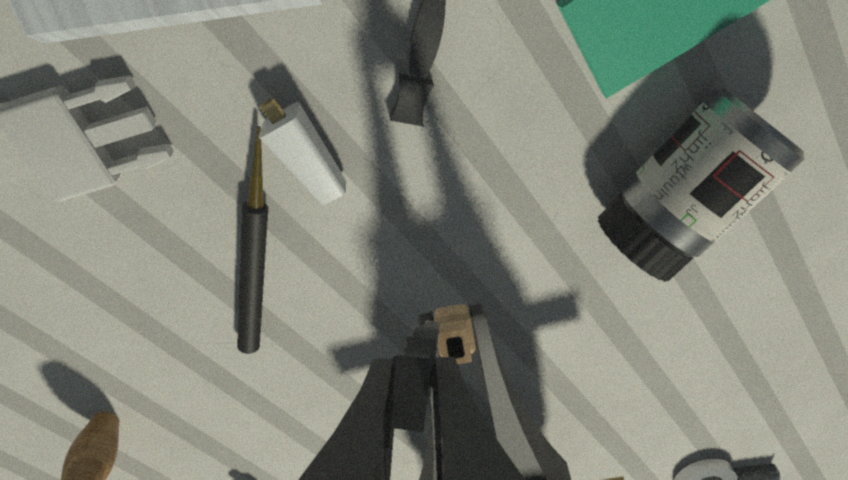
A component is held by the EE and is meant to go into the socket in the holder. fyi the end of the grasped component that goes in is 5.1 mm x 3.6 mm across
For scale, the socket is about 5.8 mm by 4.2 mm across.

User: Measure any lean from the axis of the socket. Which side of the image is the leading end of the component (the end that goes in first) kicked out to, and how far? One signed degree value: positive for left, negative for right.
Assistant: -3°
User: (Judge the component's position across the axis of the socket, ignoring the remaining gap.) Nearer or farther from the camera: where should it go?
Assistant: farther
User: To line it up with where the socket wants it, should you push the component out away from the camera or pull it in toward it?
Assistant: Push out
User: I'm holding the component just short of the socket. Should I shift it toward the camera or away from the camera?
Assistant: I should shift it away from the camera.
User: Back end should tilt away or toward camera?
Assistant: away
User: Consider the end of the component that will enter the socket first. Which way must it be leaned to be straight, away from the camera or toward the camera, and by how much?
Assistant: Toward the camera, 5°
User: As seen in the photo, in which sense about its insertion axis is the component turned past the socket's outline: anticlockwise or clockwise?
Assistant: clockwise
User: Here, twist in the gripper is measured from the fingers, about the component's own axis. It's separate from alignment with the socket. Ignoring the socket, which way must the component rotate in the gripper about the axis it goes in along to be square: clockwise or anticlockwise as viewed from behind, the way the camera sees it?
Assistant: anticlockwise
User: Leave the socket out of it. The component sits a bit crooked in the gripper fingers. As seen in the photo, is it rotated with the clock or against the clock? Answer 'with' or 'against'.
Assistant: with
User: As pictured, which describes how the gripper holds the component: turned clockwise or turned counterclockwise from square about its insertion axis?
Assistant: It's held turned clockwise from square.
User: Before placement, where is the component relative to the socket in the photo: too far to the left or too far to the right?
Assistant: It's too far to the left.
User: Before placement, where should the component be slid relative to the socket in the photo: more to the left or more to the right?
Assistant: It should be slid more to the right.
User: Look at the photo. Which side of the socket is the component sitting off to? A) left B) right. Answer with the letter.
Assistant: A
